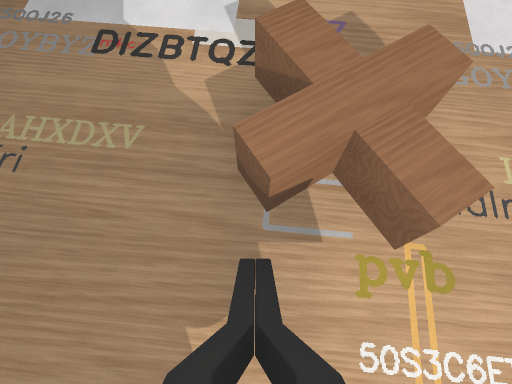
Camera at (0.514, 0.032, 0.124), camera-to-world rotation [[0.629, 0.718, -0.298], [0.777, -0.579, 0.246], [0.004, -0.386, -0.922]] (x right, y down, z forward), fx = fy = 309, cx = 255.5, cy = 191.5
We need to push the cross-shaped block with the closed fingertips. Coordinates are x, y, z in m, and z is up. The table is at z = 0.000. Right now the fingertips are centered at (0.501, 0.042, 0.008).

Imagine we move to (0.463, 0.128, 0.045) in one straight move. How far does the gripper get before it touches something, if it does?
About 0.028 m

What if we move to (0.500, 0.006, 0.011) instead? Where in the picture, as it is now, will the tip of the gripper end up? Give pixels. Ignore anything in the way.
(168, 338)

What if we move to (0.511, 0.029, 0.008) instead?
(243, 318)
